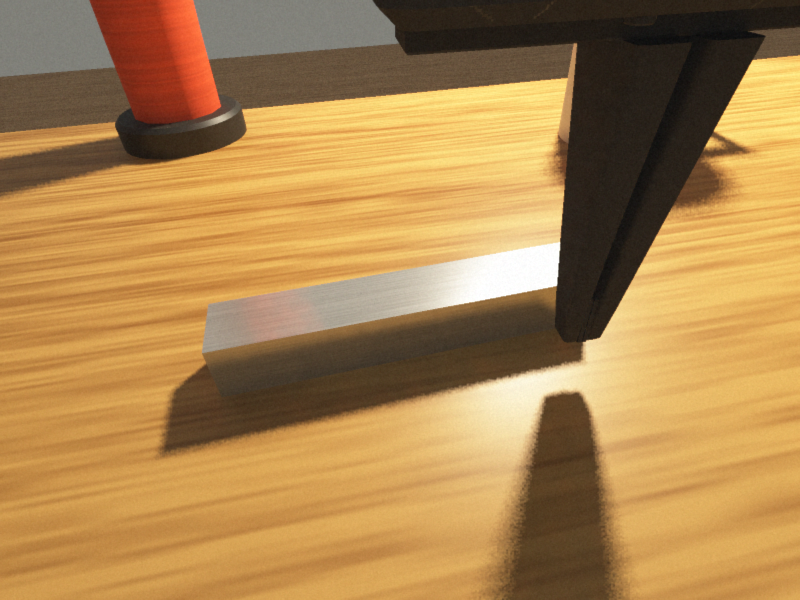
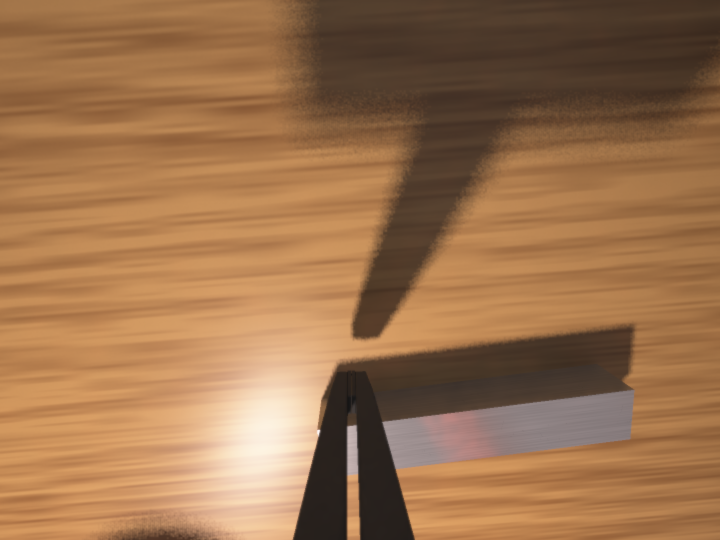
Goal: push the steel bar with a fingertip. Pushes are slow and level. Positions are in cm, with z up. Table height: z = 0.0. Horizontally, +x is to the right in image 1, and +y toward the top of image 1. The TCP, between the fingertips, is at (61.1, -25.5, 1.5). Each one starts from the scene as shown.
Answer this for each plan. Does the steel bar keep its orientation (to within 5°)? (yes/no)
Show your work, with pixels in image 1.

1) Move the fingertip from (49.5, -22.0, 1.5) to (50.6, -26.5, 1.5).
Center of mass: (405, 313)
Path: (249, 280) to (247, 366)
Looking along the push, its line passes 5.4 cm right of the center of mass.
Pushing on the right turns it counterclockwise.
Answer: no

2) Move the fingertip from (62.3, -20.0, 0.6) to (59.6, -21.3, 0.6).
Center of mass: (405, 313)
Path: (562, 259) to (504, 280)
Looking along the push, its line passes 0.4 cm right of the center of mass.
That leaves almost no lever to turn it.
Answer: yes

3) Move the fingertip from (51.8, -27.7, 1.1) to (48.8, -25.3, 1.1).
Center of mass: (405, 313)
Path: (281, 404) to (209, 349)
Looking along the push, its line passes 5.4 cm left of the center of mass.
Pushing on the left turns it clockwise.
Answer: no

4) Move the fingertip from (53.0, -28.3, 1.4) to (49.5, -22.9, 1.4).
Center of mass: (405, 313)
Path: (317, 415) to (245, 297)
Looking along the push, its line passes 4.6 cm left of the center of mass.
Pushing on the left turns it clockwise.
Answer: no

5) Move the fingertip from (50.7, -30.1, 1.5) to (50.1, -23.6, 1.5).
Center of mass: (405, 313)
Path: (215, 473) to (255, 307)
Looking along the push, its line passes 5.4 cm left of the center of mass.
Pushing on the left turns it clockwise.
Answer: no

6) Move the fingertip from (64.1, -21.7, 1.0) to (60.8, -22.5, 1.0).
Center of mass: (405, 313)
Path: (622, 275) to (542, 290)
Looking along the push, its line passes 0.1 cm left of the center of mass.
That leaves almost no lever to turn it.
Answer: yes
